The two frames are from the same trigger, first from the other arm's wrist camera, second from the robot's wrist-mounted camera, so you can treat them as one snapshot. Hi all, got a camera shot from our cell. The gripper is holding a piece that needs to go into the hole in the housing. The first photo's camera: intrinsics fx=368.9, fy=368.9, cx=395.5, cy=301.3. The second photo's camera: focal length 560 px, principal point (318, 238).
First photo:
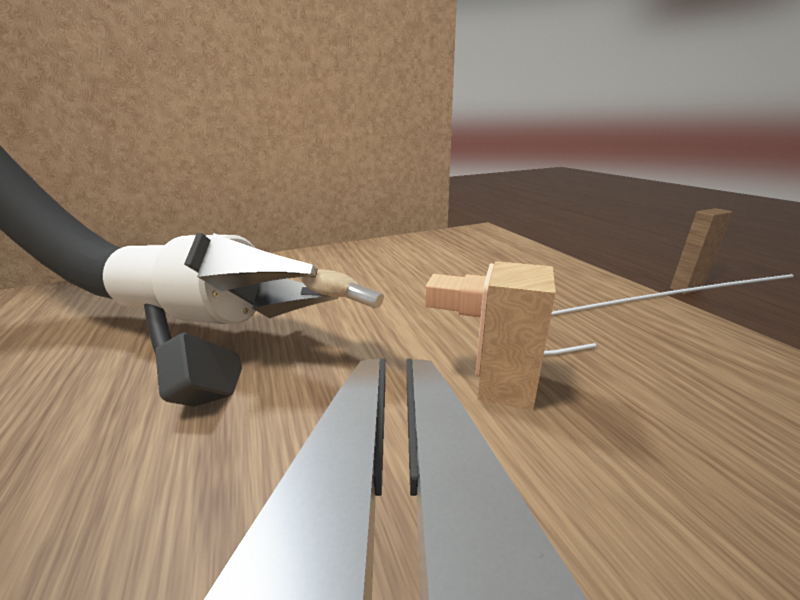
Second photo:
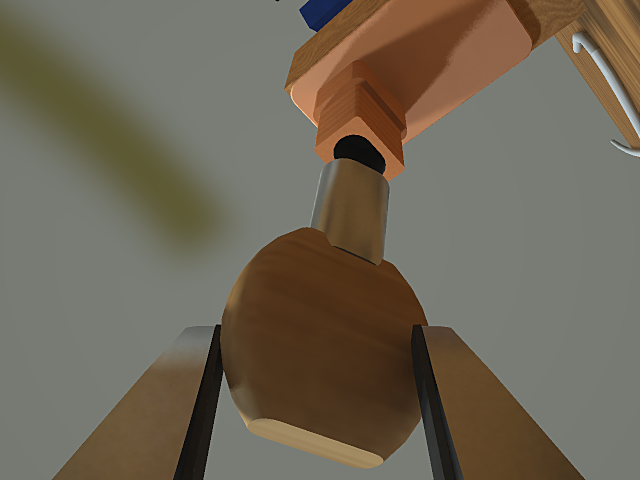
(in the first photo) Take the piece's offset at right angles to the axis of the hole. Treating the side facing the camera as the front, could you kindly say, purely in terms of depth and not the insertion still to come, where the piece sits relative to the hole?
In front of it
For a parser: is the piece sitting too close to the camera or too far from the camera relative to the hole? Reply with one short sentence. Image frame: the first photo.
It is too close to the camera.
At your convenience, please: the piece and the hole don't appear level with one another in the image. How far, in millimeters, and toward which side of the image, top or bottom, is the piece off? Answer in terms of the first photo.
Toward the bottom, 12 mm
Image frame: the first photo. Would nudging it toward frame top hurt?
No
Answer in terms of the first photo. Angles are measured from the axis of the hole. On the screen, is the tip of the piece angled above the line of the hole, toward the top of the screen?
No
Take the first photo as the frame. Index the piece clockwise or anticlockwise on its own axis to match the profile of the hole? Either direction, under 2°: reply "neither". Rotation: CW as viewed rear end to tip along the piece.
Clockwise
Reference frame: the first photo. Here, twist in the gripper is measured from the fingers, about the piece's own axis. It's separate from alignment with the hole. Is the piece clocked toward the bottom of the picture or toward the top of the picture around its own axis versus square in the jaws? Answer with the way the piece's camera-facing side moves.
Down
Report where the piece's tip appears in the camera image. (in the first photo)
(379, 301)
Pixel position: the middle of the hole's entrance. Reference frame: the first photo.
(429, 290)
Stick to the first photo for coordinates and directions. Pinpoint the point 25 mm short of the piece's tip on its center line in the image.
(348, 289)
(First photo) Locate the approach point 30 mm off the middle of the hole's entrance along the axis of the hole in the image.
(387, 285)
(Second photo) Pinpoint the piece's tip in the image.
(355, 180)
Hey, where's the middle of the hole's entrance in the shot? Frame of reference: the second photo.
(359, 159)
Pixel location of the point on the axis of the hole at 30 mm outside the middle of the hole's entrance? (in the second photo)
(358, 222)
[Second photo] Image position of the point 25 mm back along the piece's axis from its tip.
(341, 271)
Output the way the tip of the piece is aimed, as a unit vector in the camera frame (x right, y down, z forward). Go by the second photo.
[0.14, -0.75, 0.65]
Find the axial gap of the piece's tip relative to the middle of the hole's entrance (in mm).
33
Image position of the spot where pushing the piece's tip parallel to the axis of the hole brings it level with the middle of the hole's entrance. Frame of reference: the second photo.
(357, 115)
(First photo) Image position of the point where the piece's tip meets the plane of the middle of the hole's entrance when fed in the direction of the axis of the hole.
(425, 307)
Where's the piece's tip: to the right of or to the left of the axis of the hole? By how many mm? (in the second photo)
1 mm left
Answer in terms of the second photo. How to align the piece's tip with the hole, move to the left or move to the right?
Right
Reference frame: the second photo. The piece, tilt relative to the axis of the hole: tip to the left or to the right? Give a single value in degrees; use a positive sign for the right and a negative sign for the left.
5
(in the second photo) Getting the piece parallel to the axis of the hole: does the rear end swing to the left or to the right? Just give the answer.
Right
